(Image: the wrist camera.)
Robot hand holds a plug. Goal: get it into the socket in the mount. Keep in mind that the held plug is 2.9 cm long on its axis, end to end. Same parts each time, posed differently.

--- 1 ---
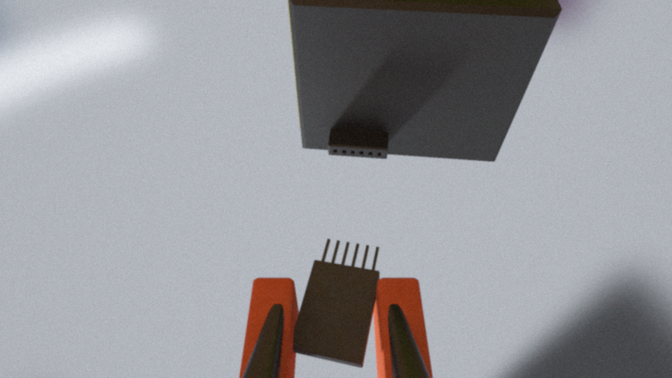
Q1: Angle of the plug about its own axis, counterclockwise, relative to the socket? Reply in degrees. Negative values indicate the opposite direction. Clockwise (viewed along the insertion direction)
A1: 5
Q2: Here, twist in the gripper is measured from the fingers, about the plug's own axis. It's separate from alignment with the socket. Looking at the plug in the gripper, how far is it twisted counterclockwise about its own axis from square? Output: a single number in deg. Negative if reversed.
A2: 6
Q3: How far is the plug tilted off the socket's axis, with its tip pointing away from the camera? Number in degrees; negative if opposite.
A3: -4
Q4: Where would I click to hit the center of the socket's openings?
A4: (357, 152)
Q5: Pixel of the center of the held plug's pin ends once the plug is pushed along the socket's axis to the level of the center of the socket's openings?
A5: (359, 163)
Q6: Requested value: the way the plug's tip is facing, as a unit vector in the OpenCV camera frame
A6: [0.23, -0.80, 0.55]

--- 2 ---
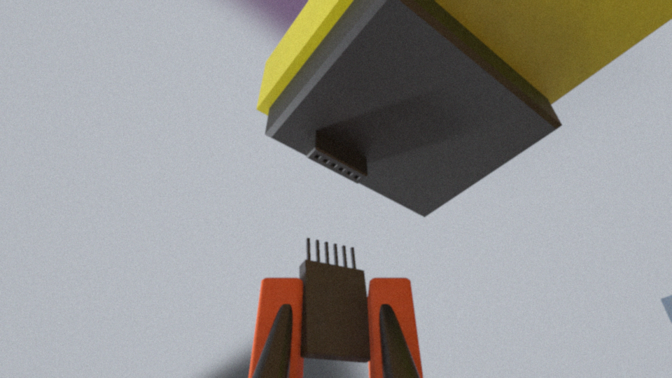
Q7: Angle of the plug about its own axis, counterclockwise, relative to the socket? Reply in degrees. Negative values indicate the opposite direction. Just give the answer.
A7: 9
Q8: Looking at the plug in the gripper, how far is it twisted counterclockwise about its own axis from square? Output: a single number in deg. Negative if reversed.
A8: -28
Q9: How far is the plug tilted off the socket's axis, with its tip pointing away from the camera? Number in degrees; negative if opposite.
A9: -3
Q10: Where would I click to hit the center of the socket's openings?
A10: (337, 167)
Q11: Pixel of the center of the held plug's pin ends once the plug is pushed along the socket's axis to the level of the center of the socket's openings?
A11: (331, 197)
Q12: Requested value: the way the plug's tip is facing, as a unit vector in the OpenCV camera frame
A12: [-0.07, -0.79, 0.61]

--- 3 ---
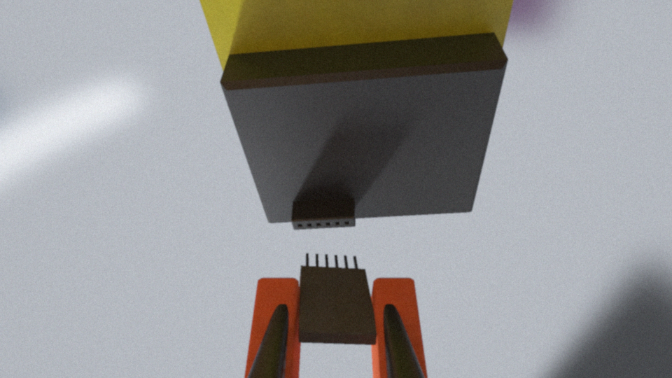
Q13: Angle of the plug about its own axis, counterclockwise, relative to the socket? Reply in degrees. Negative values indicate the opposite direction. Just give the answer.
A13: -13
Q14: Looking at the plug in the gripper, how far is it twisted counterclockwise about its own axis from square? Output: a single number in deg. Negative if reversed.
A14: -7
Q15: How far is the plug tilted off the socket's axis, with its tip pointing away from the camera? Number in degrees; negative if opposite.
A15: 20
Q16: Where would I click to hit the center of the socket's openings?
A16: (323, 224)
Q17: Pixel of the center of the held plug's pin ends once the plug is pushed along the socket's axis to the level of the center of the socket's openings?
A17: (331, 235)
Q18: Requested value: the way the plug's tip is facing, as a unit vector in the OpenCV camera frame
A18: [-0.06, -0.46, 0.89]

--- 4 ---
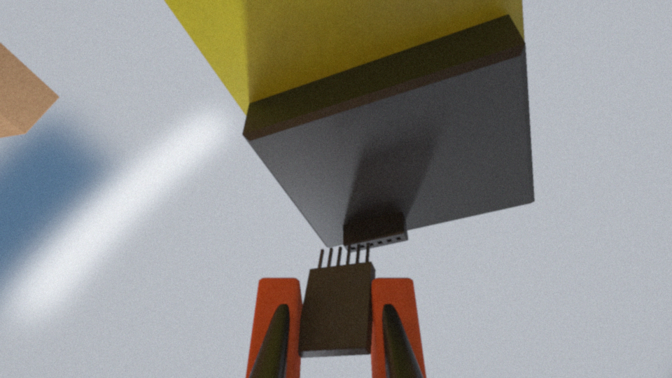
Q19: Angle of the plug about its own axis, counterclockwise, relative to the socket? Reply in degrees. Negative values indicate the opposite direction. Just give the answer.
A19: -1
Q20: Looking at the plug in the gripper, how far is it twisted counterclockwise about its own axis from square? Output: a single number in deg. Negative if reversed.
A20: 20
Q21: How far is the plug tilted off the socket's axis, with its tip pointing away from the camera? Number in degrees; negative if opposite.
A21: 5
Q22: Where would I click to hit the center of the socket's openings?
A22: (375, 243)
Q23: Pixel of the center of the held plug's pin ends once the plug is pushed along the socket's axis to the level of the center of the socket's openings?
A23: (345, 239)
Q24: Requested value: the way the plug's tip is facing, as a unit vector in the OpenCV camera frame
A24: [0.12, -0.69, 0.71]

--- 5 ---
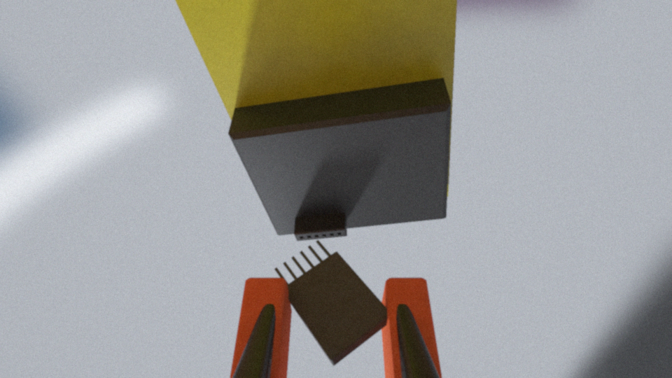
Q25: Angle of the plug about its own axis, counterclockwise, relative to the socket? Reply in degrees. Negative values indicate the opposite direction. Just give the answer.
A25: 0
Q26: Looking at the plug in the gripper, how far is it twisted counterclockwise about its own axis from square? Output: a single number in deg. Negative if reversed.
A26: 12
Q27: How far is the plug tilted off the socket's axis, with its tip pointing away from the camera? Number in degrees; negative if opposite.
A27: 11
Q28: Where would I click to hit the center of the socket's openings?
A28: (320, 235)
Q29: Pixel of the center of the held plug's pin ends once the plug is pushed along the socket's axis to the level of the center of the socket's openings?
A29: (301, 194)
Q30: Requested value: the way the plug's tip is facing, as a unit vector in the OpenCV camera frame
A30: [-0.56, -0.54, 0.63]

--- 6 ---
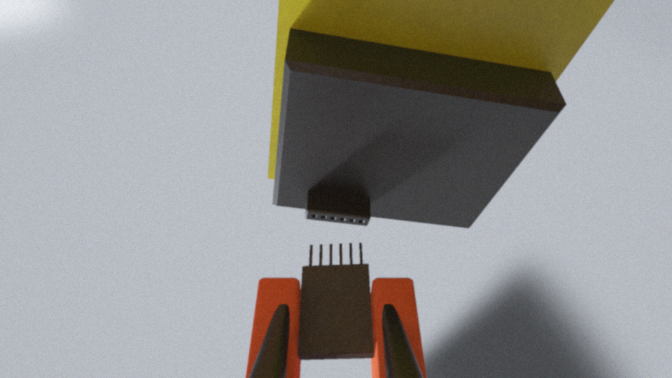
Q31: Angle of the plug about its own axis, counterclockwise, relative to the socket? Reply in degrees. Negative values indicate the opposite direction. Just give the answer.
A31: 14
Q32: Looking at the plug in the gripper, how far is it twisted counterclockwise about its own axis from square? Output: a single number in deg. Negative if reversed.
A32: 4
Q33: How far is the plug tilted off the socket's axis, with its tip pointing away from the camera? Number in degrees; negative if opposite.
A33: 3
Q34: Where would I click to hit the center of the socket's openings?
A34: (337, 219)
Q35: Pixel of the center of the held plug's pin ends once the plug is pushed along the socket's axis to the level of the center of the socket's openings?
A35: (336, 222)
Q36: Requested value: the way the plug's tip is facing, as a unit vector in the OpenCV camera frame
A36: [0.00, -0.75, 0.66]

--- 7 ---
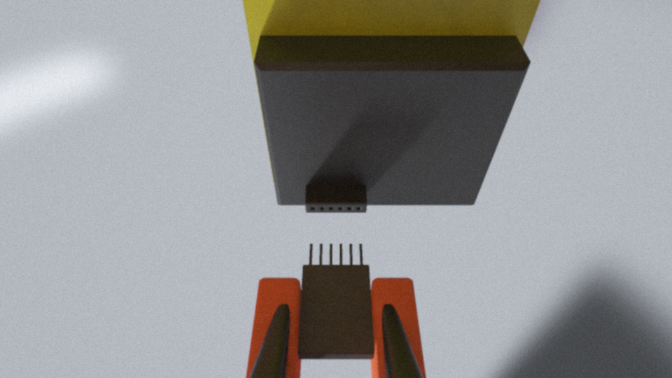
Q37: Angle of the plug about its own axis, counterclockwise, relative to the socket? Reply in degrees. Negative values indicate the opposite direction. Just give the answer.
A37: 0
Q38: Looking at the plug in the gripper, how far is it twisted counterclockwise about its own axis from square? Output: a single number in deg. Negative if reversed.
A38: 0
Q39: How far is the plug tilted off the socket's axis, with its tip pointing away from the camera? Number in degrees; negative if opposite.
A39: 0
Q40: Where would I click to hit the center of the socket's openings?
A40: (336, 208)
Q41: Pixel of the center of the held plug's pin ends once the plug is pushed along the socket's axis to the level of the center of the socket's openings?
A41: (335, 208)
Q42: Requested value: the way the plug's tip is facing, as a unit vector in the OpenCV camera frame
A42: [0.00, -0.75, 0.66]

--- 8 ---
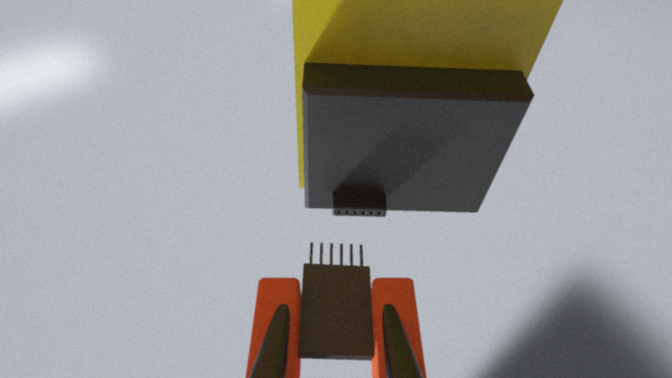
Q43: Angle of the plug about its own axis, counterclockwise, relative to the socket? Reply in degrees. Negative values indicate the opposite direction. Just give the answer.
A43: -2
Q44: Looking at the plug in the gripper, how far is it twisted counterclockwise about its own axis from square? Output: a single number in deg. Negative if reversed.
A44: -4
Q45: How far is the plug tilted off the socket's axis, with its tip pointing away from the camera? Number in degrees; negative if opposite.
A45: -1
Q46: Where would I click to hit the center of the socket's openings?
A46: (359, 212)
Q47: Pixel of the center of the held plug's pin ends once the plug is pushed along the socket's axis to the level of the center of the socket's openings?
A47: (336, 184)
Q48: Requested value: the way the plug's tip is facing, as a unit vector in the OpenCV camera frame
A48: [0.00, -0.76, 0.65]
